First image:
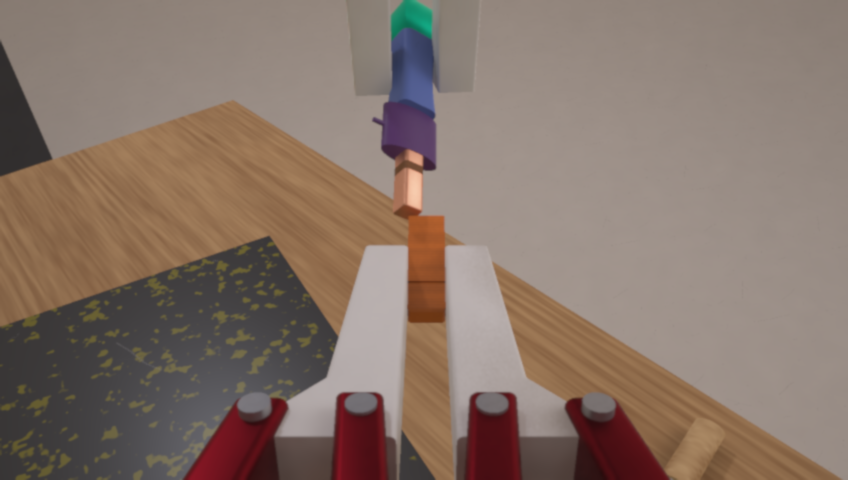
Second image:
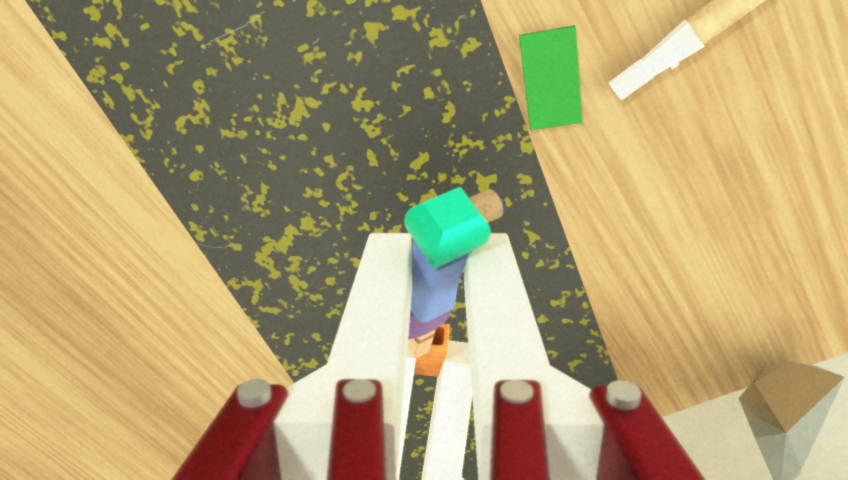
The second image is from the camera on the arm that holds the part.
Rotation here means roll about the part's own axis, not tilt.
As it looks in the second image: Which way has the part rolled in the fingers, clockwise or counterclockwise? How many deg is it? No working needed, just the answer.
Counterclockwise, 32°

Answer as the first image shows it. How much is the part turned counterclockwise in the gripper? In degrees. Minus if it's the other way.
-32
